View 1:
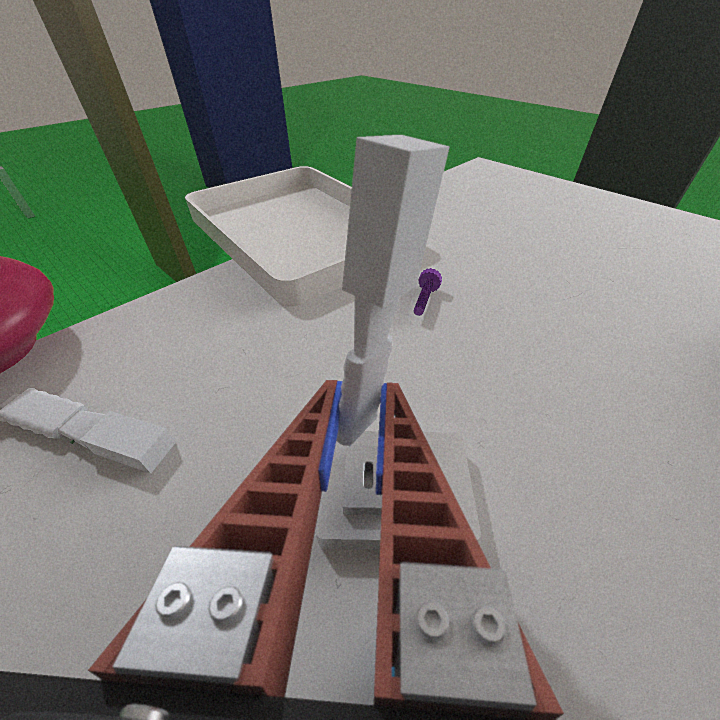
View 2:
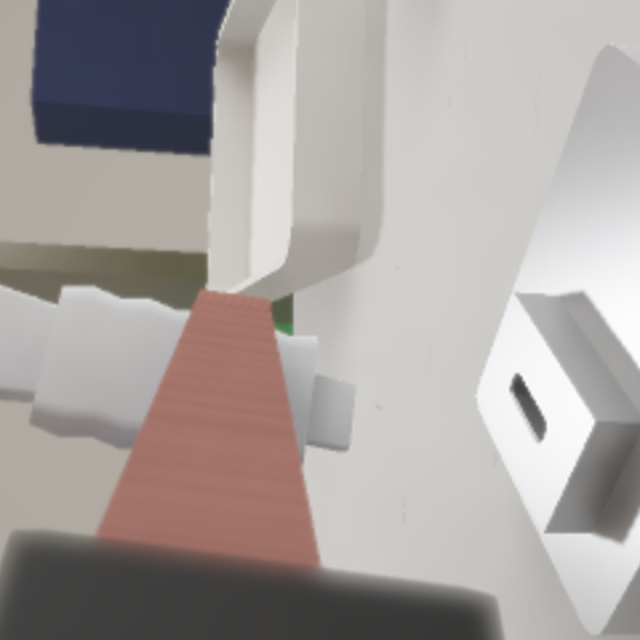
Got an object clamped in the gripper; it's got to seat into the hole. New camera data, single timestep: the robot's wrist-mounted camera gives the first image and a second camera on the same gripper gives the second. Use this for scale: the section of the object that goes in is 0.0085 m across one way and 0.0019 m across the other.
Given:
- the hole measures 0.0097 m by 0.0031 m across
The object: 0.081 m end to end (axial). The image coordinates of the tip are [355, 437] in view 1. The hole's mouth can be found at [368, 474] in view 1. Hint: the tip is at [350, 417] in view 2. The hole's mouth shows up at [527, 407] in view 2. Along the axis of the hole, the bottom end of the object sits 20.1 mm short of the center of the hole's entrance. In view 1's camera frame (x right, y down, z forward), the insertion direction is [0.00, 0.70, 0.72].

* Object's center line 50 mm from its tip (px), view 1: [378, 298]
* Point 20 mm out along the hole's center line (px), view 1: [368, 444]
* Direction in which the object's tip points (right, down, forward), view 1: [-0.13, 0.77, 0.62]
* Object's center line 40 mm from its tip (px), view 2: [12, 346]
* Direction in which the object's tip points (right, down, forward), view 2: [0.97, 0.22, 0.13]
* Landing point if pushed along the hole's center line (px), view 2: [509, 421]
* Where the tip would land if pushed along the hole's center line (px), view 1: [356, 468]
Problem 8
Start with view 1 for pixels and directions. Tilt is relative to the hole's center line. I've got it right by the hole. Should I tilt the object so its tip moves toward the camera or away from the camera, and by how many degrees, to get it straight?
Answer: Tip away from the camera, 6°
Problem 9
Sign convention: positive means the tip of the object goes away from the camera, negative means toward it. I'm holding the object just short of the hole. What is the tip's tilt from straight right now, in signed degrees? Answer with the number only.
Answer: -6
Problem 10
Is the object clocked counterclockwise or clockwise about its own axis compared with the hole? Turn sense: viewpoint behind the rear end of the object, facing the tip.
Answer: Clockwise
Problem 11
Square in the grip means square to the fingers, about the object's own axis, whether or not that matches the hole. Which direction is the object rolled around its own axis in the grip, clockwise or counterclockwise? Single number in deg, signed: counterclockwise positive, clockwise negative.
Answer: -30
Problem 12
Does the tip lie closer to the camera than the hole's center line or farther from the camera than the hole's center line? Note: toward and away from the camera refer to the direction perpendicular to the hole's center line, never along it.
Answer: Farther
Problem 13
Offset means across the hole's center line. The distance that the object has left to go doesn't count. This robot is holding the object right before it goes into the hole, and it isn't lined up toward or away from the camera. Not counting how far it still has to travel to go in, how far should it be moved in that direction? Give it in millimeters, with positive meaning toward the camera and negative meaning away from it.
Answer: +2.4 mm
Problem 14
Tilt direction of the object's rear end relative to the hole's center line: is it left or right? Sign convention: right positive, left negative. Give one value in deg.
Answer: 7
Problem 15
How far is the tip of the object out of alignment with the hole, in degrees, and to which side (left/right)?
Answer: 7 degrees, left
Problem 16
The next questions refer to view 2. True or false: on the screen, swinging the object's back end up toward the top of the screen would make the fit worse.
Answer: True
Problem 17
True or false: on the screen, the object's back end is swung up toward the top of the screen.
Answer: True
